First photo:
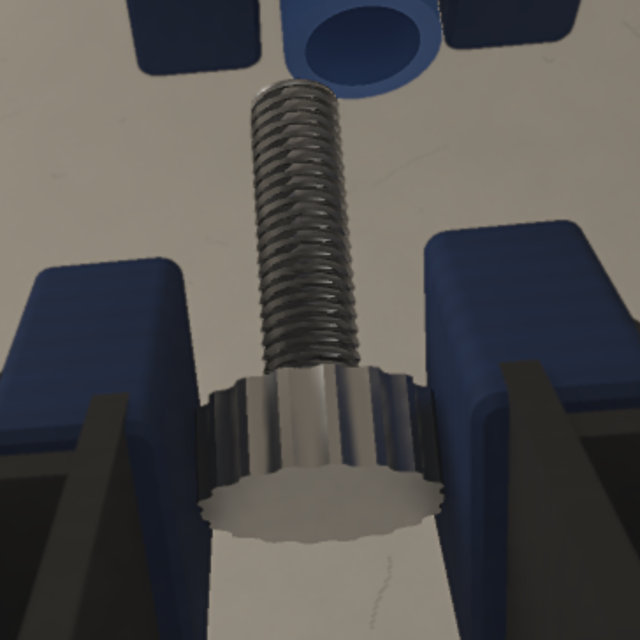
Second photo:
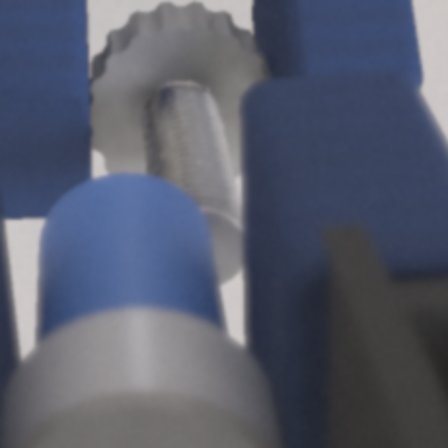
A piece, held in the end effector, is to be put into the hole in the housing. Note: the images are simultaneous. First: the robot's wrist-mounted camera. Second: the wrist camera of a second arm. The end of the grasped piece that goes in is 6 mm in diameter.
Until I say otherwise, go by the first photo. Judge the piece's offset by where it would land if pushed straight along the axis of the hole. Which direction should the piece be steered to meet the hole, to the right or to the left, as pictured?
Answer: It should be steered to the right.
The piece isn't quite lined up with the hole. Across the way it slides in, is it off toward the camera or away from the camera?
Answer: away
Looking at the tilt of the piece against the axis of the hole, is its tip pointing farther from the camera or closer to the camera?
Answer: Closer
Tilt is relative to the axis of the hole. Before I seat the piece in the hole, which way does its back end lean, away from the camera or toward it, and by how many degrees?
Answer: Away from the camera, by 2.4 degrees.
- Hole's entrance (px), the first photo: x=362, y=47
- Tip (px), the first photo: x=293, y=104
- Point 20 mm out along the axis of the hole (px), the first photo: x=394, y=314
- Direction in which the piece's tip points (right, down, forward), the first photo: [-0.02, -0.92, 0.38]
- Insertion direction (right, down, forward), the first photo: [-0.03, -0.91, 0.42]
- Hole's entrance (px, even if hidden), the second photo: x=124, y=249
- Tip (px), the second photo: x=201, y=251
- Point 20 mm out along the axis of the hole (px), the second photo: x=115, y=111
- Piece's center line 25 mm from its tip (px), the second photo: x=179, y=102
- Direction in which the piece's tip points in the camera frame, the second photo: [-0.07, 0.48, -0.87]
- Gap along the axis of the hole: 2.6 mm
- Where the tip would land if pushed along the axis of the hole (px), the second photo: x=204, y=272
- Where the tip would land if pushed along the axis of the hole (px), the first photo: x=291, y=73
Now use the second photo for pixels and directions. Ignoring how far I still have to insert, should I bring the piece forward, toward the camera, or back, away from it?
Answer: I should bring it forward.
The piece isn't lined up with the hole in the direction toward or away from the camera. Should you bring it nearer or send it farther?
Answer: Nearer
